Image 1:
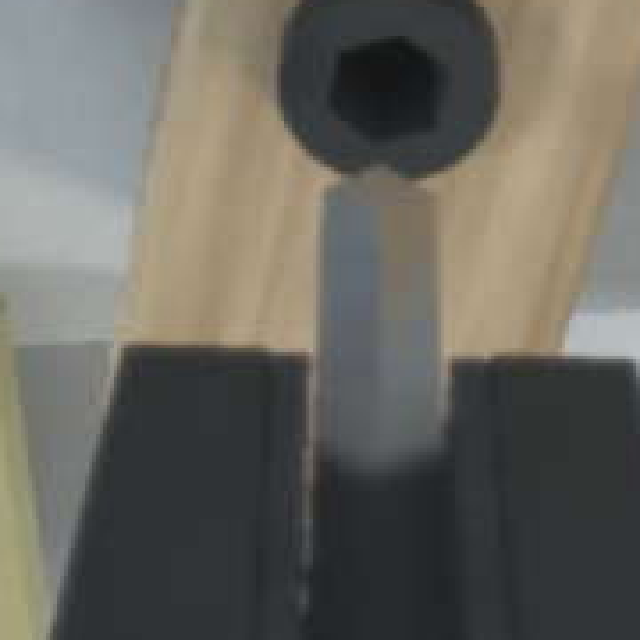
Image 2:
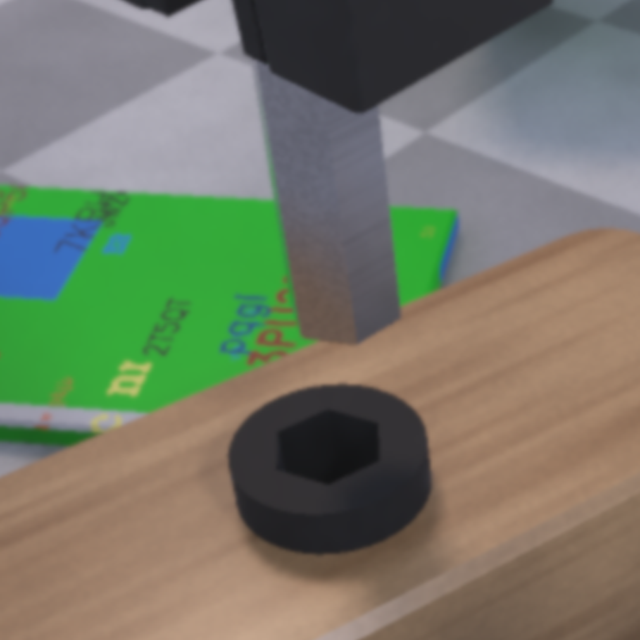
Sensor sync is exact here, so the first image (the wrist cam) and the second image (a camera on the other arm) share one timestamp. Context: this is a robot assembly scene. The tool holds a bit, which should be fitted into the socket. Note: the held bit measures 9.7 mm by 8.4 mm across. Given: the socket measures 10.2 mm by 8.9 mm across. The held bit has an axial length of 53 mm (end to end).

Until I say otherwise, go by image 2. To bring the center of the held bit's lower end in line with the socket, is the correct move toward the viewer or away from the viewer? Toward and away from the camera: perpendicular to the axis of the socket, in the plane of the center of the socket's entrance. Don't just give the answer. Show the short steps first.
Image 2: tip at (346, 316), socket at (328, 446)
Image 1: tip at (378, 215), socket at (388, 89)
Let g be the gap along the axis, d the offset away from image 2's camera, and s the offset to the right in image 2
s ≈ 3.1 mm
In image 2 it looks 10.4 mm out along the axis: 0.77 g + 0.64 d - 0.01 s = 10.4
In image 1 it looks -0.8 mm across the axis (right is positive): 0.79 d - 0.61 s = -0.8
Solving: g = 12.4 mm, d = 1.4 mm
Answer: Toward
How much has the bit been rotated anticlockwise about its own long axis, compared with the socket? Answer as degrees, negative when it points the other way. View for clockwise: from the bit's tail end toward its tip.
+11
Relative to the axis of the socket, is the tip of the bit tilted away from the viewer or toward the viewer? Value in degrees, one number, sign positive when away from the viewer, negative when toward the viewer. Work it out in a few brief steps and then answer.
If it were straight, the bit would be seen about 54° from end-on
It's seen about 54° from end-on
Its tail end leans 54 - 54 = 0°
Answer: 0
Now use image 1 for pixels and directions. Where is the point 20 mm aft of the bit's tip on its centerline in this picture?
(377, 383)
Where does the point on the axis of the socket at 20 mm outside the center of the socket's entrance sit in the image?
(388, 236)
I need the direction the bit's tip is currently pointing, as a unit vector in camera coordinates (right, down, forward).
[0.04, -0.45, 0.89]
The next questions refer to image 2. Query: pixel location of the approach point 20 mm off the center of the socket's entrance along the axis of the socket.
(298, 253)
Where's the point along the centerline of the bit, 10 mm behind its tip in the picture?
(332, 213)
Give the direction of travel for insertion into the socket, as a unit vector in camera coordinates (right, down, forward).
[0.02, 0.74, 0.67]
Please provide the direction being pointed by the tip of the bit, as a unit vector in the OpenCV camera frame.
[0.02, 0.74, 0.67]
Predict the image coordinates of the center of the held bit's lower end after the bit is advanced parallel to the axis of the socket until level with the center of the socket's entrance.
(361, 430)
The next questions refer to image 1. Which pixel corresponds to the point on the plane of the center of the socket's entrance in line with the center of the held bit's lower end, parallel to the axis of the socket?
(378, 126)
